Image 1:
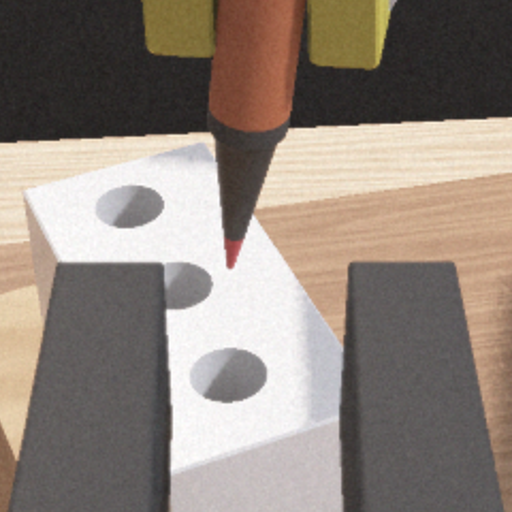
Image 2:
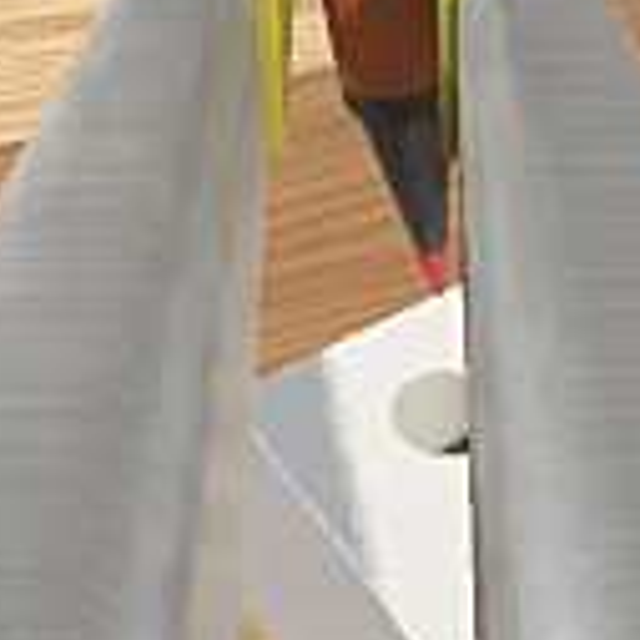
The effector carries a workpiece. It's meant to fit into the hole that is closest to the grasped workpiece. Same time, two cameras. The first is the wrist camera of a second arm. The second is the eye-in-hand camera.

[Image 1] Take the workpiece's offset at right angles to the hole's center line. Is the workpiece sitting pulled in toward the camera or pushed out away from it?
Pushed out away from the camera, 1.9 mm.

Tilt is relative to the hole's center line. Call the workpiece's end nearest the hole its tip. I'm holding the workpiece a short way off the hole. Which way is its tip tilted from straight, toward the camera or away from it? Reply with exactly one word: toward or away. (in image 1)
away

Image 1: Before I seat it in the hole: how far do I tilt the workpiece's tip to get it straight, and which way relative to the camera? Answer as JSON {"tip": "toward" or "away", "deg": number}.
{"tip": "toward", "deg": 2.2}

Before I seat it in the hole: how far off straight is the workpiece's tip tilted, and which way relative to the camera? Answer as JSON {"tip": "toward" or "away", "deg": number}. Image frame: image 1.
{"tip": "away", "deg": 2.2}

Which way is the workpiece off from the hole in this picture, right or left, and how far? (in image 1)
Right, 1.2 mm

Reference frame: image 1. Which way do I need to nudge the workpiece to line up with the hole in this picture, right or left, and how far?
Left, 1.2 mm

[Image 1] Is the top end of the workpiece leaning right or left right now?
Right
